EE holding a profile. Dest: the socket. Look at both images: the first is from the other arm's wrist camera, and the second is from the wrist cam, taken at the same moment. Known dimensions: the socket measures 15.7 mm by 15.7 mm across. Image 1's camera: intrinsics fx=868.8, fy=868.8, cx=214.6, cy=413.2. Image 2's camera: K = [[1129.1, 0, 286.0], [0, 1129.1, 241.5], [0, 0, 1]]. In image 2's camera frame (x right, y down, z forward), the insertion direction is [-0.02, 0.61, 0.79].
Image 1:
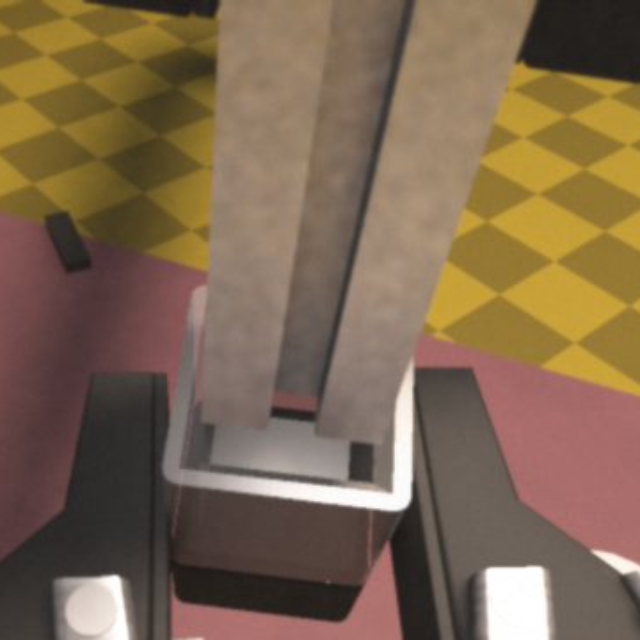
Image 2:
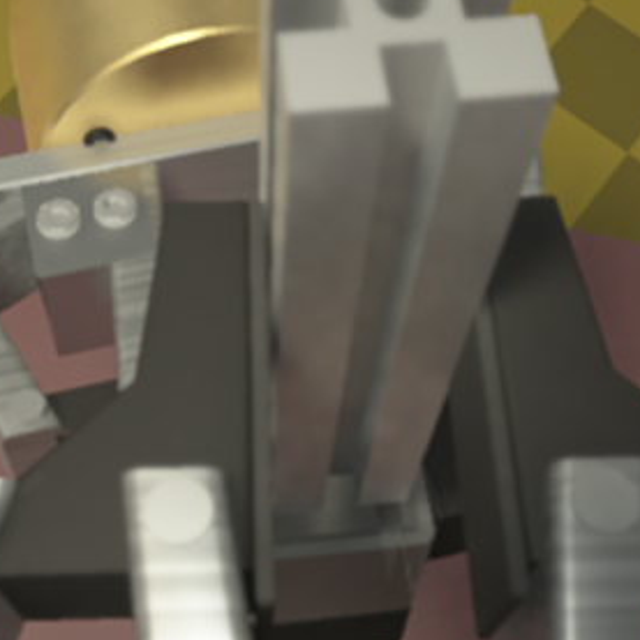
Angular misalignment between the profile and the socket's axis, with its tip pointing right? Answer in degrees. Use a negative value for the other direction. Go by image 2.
-1.1
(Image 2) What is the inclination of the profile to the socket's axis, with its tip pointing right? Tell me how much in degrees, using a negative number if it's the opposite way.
-1.1
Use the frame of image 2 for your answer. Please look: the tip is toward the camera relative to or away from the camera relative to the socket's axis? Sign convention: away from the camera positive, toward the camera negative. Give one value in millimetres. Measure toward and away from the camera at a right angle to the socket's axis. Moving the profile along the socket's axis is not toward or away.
0
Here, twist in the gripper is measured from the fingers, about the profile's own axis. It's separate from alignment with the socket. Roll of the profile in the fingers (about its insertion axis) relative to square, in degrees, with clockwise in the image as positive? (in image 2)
-4.6°
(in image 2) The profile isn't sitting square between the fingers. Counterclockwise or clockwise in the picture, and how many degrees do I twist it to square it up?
Clockwise, 4.6°
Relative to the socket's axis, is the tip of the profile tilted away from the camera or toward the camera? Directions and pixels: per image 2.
Away
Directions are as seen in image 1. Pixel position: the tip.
[296, 364]
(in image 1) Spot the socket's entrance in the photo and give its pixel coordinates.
[294, 389]
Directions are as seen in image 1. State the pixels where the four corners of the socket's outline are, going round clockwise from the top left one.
[220, 311], [382, 329], [376, 476], [199, 454]
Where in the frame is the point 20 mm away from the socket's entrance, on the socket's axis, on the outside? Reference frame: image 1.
[320, 249]
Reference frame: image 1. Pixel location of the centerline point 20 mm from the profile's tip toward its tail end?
[330, 180]
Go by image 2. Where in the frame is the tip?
[331, 443]
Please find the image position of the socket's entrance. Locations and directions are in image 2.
[327, 464]
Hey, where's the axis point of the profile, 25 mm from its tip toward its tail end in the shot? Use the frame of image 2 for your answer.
[345, 351]
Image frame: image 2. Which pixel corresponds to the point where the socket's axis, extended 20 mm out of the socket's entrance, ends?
[336, 376]
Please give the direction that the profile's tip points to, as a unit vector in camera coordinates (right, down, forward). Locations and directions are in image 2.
[-0.02, 0.50, 0.86]
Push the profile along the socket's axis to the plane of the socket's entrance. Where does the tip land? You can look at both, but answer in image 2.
[329, 462]
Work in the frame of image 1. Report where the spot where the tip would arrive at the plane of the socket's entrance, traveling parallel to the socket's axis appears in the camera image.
[292, 391]
